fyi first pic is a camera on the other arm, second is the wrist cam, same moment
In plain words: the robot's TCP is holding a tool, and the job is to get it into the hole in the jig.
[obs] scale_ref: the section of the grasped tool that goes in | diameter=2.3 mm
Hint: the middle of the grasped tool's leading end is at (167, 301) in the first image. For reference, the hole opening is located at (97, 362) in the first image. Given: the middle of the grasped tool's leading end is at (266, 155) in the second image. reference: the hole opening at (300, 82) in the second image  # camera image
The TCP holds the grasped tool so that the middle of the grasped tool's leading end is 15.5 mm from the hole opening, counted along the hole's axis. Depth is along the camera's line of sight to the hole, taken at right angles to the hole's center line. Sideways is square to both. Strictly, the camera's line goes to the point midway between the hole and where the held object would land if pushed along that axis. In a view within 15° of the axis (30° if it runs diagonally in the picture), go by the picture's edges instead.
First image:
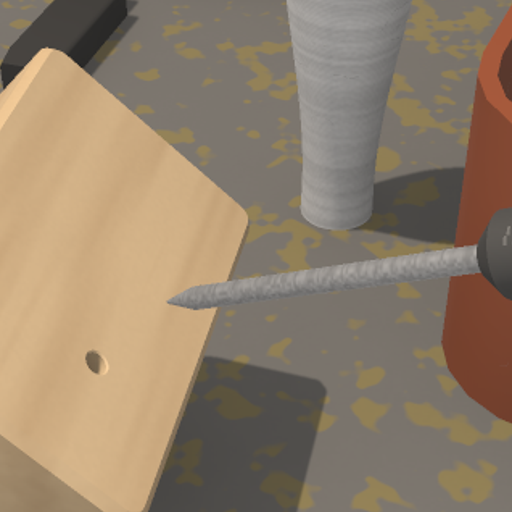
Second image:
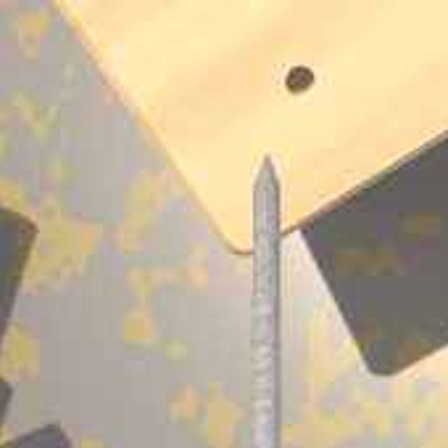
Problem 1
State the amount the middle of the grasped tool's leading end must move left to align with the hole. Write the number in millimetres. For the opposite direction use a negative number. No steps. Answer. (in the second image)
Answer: -3.3

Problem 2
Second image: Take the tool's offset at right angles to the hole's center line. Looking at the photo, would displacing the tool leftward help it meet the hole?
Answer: No

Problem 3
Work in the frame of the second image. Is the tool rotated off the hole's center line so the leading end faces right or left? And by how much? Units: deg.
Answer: Right, 2 degrees

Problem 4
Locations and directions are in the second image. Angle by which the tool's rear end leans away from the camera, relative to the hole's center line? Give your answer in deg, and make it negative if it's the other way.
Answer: 23

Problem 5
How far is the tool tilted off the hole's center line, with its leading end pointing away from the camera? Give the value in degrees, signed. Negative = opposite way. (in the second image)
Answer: -23

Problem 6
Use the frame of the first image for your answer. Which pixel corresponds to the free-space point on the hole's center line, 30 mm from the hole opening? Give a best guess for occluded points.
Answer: (282, 217)

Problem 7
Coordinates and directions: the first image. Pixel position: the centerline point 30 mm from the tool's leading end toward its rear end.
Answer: (436, 264)

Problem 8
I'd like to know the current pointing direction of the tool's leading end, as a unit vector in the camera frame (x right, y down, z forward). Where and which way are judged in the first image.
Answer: [-0.75, 0.09, 0.65]

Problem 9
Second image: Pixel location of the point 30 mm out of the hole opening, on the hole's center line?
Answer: (309, 228)

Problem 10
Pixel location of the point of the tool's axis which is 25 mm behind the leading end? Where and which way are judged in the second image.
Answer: (265, 402)

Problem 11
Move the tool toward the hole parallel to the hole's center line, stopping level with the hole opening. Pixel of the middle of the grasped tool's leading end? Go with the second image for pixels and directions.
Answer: (265, 86)

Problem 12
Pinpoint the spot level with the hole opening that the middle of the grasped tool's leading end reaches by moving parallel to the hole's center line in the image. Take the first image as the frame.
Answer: (78, 372)
